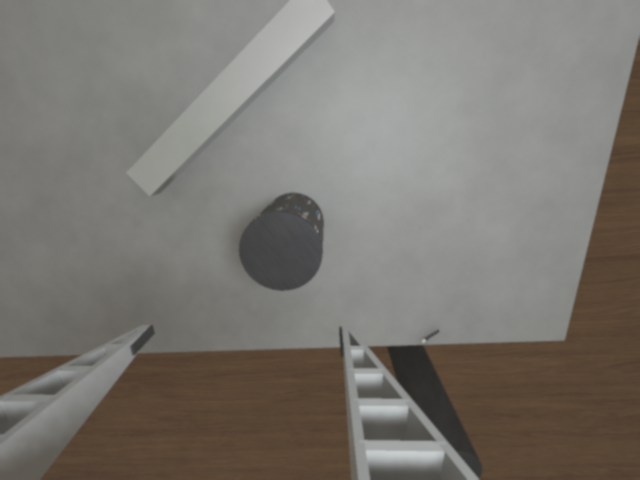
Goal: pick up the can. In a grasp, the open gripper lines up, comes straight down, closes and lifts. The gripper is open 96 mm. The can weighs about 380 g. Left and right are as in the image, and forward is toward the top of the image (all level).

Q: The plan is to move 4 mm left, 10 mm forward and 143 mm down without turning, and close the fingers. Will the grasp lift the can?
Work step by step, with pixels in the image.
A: Open fingertips: (232, 233) and (329, 233)
Their height above the table: 77 mm
Way in: clear.
The fingers overlap it by 33 mm from their tips.
Width at the pads: 72 mm
Once gripped, the pads press on it about 10° from head-on.
Weight: about 380 g
Center of mass: (288, 235), 8 mm horizontally from the middle of where it's gripped
The pads can hold that.
Answer: Yes

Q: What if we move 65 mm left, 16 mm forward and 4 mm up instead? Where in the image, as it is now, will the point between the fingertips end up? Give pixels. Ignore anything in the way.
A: (109, 304)

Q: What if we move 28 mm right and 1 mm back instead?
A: (299, 331)

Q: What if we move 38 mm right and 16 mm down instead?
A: (320, 313)

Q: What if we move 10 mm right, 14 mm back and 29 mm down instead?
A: (276, 321)

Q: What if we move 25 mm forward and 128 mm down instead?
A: (281, 221)

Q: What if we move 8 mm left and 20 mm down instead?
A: (241, 308)

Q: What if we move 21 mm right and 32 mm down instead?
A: (292, 299)

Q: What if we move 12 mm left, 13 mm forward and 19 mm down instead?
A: (232, 289)
